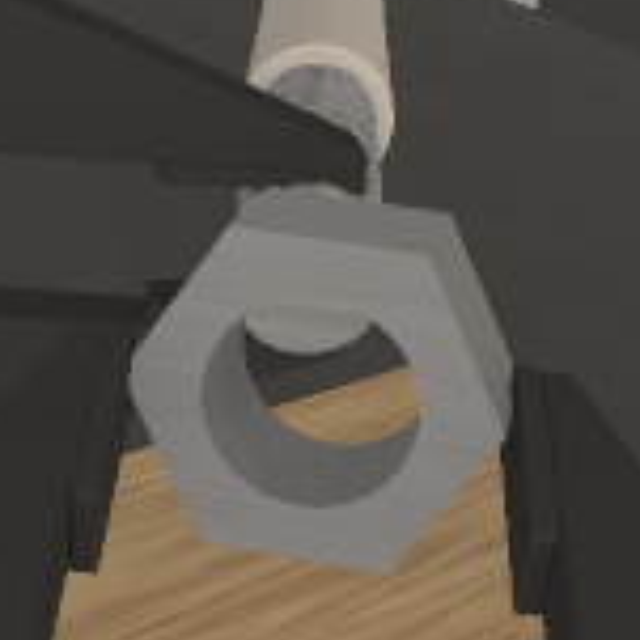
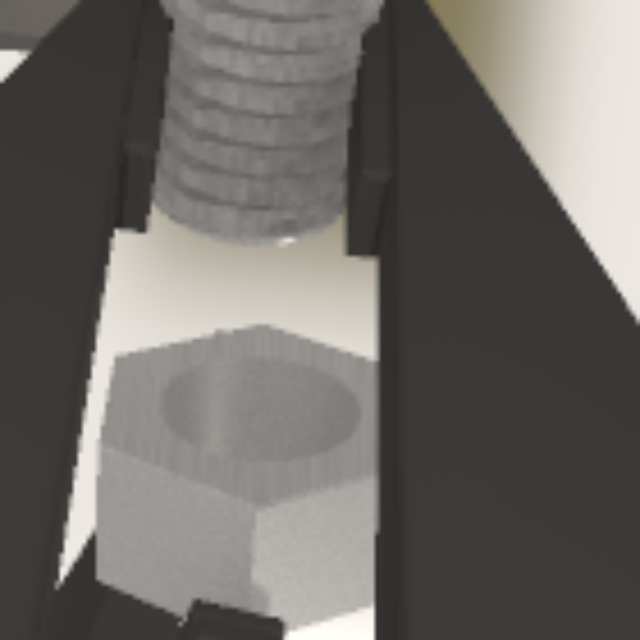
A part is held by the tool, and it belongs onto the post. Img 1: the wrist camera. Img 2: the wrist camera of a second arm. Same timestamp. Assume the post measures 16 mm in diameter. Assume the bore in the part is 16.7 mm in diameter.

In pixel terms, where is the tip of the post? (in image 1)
(306, 282)

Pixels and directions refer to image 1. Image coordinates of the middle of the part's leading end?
(342, 349)

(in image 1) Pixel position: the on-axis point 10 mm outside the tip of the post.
(303, 322)

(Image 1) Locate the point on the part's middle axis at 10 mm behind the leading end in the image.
(318, 389)

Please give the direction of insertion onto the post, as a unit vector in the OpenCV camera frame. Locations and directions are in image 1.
[0.02, -0.36, 0.93]

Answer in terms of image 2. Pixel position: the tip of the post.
(245, 186)

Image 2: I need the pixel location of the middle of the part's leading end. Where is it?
(260, 407)

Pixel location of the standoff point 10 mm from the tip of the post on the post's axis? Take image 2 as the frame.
(230, 291)

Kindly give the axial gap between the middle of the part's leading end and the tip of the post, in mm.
24.5

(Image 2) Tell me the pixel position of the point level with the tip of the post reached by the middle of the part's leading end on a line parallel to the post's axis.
(297, 168)

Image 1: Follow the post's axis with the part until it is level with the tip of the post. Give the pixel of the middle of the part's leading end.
(342, 248)

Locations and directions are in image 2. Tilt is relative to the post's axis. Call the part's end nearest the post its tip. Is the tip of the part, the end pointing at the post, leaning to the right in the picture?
No

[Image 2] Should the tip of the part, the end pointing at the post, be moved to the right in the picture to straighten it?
Yes

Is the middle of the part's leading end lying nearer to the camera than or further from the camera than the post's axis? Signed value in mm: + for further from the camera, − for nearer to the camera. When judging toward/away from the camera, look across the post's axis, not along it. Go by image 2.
3.3

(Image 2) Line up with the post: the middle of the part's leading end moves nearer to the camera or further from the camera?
nearer

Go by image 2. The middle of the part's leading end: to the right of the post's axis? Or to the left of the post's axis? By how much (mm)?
3.7 mm right

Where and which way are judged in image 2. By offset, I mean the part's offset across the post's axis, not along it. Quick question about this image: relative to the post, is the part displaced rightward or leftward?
It's displaced rightward.

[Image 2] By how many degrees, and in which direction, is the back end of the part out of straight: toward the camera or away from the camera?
10°, toward the camera

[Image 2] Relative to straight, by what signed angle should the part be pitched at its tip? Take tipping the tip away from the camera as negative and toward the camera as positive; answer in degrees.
+10°
